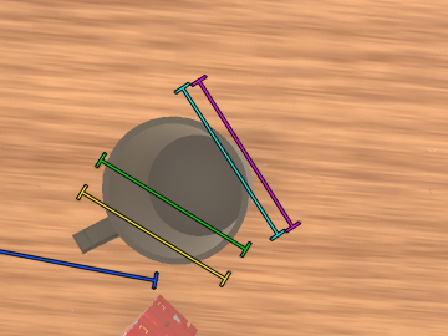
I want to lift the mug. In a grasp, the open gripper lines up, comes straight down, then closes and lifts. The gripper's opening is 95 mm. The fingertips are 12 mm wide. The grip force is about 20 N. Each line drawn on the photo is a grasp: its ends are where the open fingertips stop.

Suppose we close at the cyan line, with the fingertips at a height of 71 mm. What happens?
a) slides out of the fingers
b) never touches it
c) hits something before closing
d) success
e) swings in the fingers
a
